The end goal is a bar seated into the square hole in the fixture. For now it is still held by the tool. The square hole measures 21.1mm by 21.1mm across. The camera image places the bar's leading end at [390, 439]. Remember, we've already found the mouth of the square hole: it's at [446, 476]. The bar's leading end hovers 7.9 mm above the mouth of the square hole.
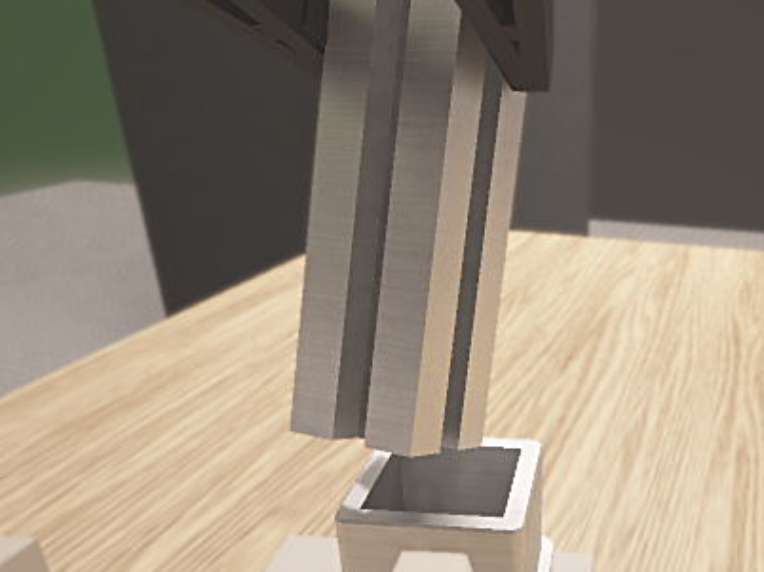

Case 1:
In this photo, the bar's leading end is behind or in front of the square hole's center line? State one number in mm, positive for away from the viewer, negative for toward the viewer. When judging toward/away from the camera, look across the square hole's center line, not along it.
-1

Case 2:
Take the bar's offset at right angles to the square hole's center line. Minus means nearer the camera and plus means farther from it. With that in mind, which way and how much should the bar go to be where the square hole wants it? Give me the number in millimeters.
+1 mm

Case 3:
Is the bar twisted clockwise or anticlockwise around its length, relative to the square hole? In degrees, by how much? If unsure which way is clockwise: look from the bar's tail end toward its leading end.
Clockwise, 19.2°

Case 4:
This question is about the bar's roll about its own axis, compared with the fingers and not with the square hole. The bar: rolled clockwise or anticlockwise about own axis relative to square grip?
Clockwise

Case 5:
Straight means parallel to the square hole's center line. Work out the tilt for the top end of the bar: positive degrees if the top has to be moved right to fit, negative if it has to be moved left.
-10.7°

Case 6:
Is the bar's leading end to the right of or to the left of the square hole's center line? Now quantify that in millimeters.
Left, 8 mm

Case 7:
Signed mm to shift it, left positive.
-8 mm

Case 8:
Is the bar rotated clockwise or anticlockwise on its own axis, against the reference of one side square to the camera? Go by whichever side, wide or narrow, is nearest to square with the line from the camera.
Clockwise

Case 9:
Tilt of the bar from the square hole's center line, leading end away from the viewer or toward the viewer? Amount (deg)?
Toward, 19.2°

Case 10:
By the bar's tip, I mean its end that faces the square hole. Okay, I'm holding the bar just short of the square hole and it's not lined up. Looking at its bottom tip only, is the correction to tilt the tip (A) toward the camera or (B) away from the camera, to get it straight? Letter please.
B
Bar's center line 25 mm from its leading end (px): [409, 267]
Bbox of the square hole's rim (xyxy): [359, 441, 522, 517]
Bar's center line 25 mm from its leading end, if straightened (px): [374, 272]
